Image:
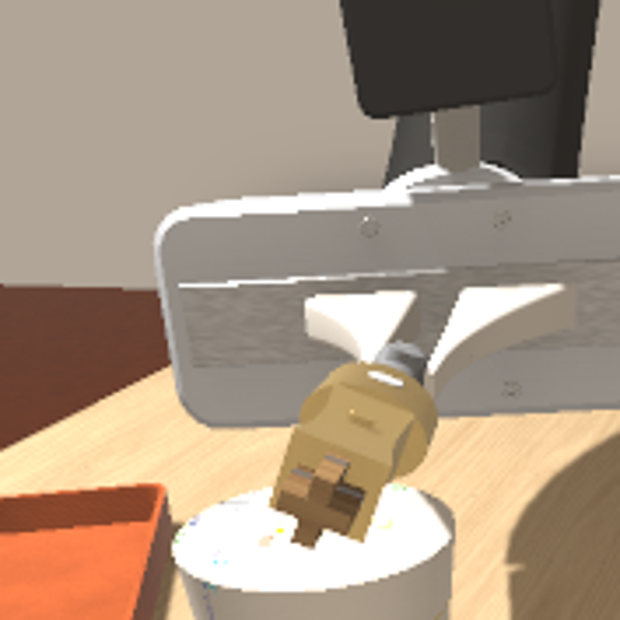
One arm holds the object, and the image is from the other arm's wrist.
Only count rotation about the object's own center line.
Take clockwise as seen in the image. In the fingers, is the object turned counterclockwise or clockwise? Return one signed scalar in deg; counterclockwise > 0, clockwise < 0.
-25.1
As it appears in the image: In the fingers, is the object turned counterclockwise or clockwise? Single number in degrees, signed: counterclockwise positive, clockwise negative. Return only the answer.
-25.1
